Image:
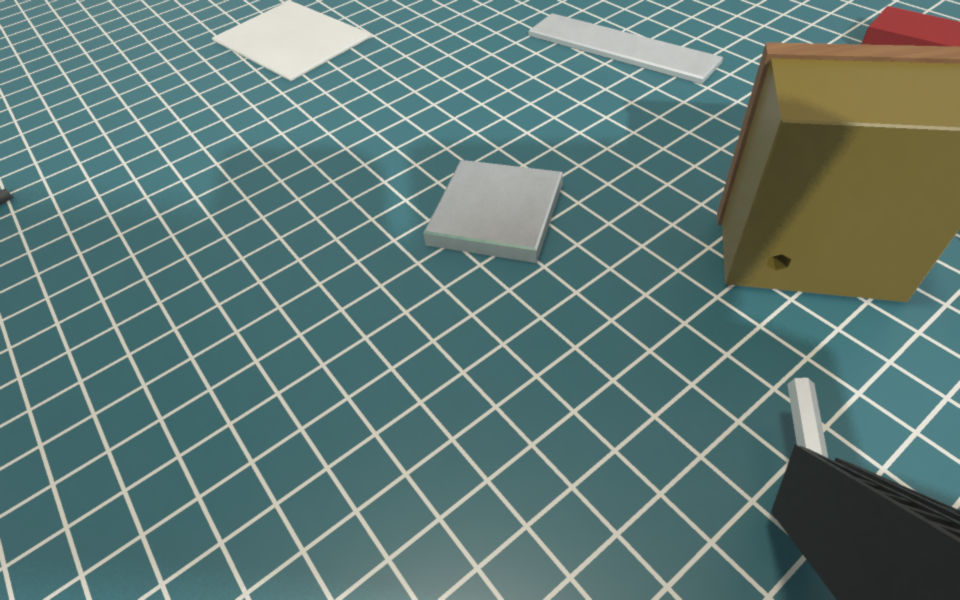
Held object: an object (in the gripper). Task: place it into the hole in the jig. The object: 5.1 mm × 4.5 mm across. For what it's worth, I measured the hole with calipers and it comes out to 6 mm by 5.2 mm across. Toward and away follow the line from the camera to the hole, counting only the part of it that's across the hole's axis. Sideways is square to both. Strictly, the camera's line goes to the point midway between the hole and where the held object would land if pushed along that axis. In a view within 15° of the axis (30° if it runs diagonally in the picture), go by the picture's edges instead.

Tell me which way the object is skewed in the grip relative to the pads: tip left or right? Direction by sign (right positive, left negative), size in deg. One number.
-4.7
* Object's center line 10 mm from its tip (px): (807, 424)

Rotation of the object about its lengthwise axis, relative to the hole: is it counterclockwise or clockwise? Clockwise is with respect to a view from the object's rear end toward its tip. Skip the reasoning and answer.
Clockwise

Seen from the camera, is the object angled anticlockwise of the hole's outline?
No

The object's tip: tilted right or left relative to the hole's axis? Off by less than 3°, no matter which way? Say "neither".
neither

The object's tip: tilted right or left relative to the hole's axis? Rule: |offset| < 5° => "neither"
neither

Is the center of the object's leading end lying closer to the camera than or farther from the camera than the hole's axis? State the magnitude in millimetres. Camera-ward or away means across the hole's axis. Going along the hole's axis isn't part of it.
Closer, 0.9 mm

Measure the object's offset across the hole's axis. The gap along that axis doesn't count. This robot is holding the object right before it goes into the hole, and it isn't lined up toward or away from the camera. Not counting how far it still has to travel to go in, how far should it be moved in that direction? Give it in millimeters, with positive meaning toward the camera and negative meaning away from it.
-0.9 mm
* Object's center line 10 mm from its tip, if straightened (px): (806, 423)
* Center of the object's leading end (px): (800, 382)
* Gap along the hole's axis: 36.9 mm
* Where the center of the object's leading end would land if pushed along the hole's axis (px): (783, 259)

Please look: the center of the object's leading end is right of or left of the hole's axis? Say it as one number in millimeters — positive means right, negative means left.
1.3

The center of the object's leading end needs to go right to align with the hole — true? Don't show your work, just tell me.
No
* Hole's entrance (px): (778, 262)
